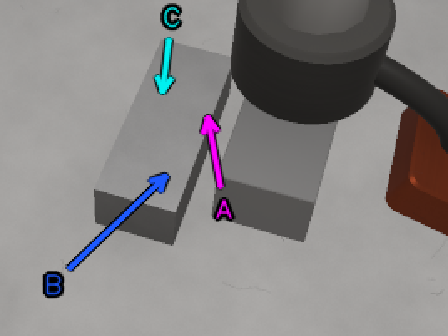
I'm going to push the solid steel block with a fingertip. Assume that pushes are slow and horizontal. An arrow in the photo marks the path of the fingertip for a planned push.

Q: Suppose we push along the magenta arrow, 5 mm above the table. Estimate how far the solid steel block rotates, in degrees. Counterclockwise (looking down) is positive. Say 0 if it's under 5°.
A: 9
